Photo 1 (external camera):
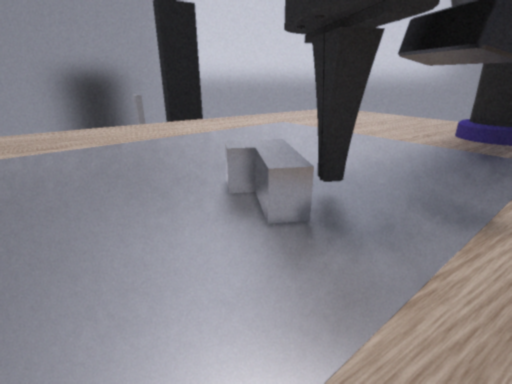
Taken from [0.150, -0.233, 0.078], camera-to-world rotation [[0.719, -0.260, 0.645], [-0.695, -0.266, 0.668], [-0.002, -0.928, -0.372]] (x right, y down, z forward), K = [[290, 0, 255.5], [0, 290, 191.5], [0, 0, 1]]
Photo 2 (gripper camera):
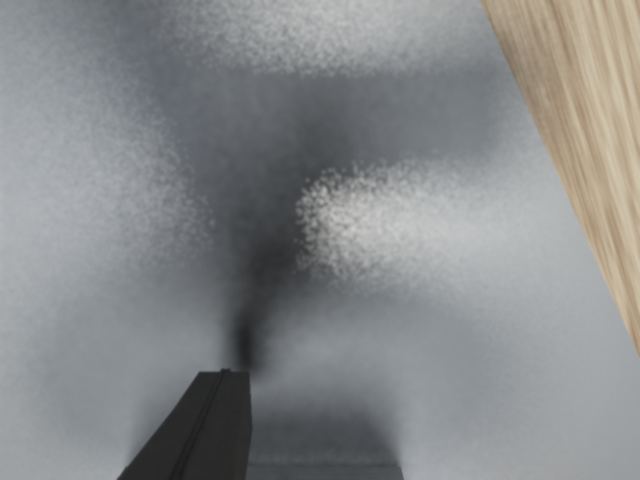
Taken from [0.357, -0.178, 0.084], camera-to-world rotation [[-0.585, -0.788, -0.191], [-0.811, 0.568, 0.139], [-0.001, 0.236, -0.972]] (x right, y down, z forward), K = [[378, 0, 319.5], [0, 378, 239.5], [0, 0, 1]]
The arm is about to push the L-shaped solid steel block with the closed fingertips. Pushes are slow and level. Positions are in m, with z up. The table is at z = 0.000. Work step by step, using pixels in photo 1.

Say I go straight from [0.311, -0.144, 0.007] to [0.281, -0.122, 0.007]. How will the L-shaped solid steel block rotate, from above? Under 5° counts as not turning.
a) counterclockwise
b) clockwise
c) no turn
Center of mass: [268, 172]
Path: [338, 192] to [282, 195]
Looking along the push, its line passes 0.020 m left of the center of mass.
Pushing on the left turns it clockwise.
Answer: b
